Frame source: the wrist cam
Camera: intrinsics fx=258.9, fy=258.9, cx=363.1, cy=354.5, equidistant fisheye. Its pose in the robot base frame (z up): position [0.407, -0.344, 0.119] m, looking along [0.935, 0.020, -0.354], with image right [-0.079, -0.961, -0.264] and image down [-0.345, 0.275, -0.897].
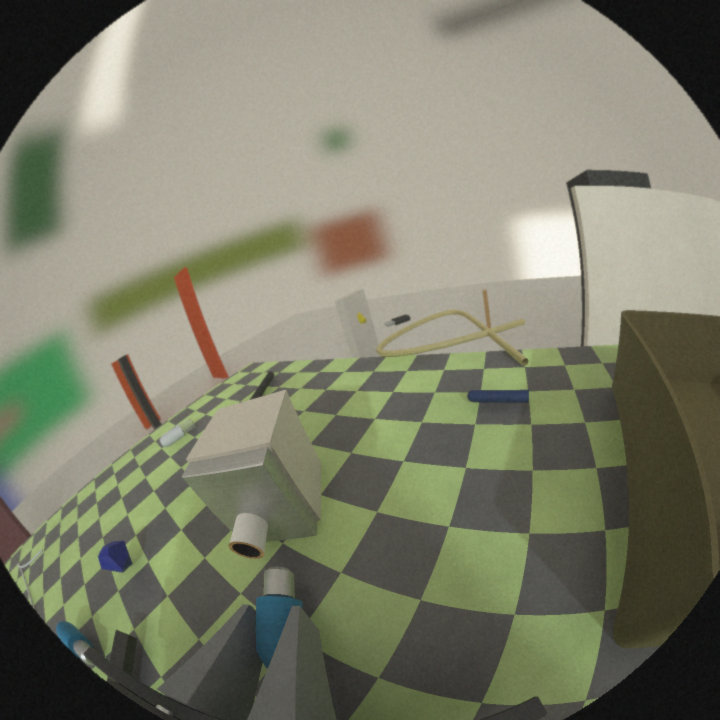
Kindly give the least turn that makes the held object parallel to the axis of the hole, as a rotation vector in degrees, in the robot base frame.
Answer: [0, 4, -2]

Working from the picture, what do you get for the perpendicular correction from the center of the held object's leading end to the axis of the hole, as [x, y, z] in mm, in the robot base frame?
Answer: [-0.5, 11.9, 7.2]

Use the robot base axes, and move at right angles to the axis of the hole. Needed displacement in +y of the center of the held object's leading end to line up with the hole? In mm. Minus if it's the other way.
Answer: 11.9

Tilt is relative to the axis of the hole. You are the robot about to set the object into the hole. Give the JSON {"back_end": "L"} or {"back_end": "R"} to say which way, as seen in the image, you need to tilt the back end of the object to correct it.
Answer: {"back_end": "L"}

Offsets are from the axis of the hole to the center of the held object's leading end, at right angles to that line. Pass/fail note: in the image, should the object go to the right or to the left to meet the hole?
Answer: To the left

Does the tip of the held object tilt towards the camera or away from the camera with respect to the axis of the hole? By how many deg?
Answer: Towards, 2°

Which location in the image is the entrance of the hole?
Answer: (246, 550)

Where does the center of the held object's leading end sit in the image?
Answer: (279, 570)

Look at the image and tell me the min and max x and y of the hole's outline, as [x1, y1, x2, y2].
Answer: [232, 543, 260, 557]

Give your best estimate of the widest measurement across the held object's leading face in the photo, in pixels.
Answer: 21 px

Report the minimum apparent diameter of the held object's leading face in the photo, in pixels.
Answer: 6 px

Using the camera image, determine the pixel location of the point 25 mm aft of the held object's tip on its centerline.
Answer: (280, 627)

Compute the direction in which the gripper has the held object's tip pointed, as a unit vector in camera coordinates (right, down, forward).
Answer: [-0.17, -0.38, 0.91]

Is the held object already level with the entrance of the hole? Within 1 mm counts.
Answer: No

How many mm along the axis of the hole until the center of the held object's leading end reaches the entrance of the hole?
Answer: 6.3 mm

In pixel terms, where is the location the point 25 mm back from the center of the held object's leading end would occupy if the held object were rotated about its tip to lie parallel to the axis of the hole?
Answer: (275, 626)

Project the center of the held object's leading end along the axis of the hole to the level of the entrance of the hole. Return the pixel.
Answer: (280, 557)
